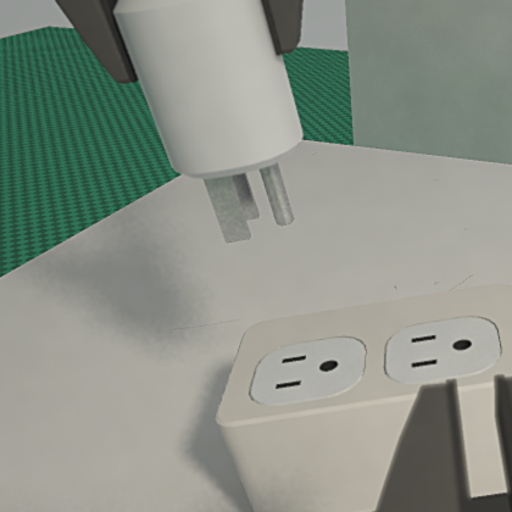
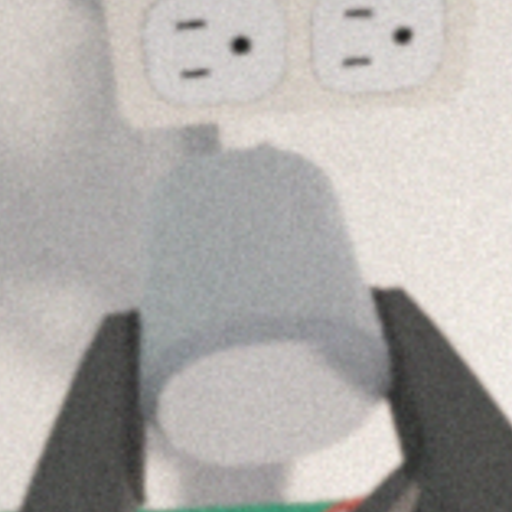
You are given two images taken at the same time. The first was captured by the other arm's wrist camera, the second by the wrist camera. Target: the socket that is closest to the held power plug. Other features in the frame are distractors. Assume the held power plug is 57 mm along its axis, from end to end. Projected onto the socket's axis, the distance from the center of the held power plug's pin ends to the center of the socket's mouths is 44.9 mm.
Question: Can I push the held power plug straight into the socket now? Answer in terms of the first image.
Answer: Yes. It's lined up and straight, so slide it straight in.
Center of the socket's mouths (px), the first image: [308, 369]
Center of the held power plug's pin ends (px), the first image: [263, 226]
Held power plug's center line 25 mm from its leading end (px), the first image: [232, 130]
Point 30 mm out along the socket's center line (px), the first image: [279, 277]
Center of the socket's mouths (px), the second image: [215, 47]
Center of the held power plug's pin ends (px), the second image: [232, 153]
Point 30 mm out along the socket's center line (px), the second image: [225, 111]
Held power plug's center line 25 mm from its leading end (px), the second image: [245, 242]
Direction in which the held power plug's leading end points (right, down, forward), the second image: [-0.07, -0.67, 0.74]
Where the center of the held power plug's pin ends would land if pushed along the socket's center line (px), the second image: [215, 47]
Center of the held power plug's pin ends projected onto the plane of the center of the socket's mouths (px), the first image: [308, 369]
